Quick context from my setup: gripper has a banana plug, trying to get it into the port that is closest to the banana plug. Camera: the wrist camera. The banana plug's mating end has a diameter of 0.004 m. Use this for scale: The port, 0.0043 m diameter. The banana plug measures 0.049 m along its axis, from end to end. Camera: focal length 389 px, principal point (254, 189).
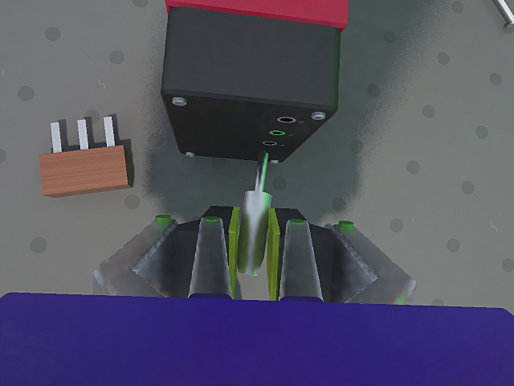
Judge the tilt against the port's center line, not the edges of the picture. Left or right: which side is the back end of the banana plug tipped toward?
Left
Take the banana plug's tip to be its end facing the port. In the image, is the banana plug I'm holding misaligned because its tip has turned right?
Yes
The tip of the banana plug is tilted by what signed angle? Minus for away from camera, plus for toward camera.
-7°
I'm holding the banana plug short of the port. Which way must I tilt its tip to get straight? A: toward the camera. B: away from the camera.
A
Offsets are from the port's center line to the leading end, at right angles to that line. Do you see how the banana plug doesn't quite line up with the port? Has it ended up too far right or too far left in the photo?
It's ended up too far left.
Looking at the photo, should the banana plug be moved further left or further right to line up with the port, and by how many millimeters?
Further right, 2.2 mm
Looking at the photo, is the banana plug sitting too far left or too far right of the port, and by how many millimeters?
Too far left, 2.2 mm
